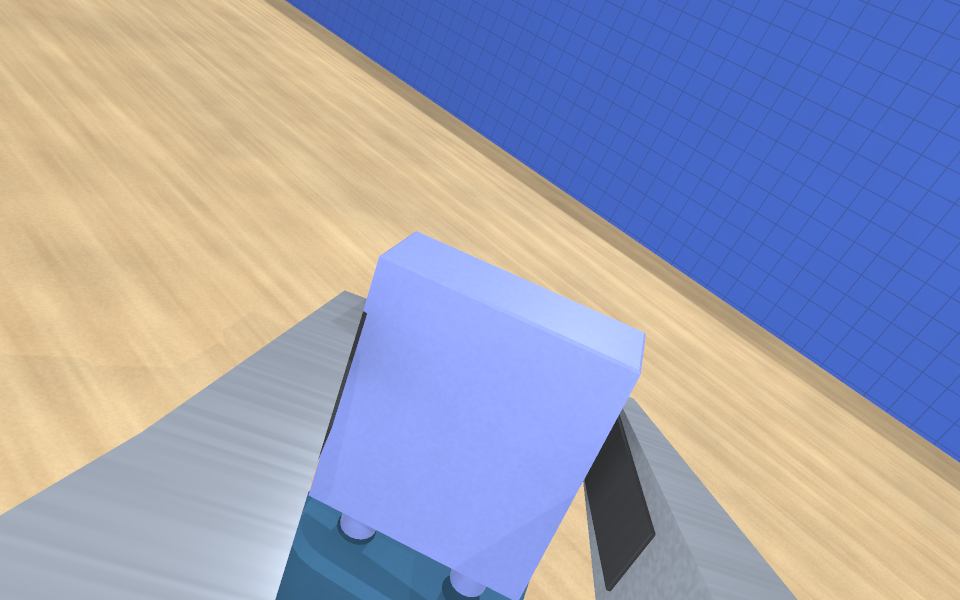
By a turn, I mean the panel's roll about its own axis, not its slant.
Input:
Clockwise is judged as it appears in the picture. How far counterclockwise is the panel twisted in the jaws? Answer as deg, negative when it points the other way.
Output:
-18

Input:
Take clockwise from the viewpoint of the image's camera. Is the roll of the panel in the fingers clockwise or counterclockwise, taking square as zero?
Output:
Clockwise

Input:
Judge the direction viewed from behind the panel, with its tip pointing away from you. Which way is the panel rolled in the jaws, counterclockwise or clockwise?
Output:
Clockwise
